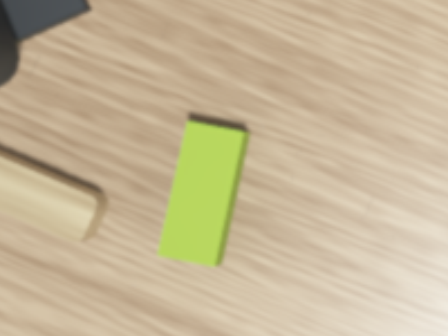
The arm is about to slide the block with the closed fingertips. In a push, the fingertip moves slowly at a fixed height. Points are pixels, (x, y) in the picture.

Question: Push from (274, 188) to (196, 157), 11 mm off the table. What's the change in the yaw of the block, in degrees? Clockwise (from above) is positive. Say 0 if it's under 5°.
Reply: -44

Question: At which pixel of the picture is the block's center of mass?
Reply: (204, 192)

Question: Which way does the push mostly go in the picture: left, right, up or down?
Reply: left
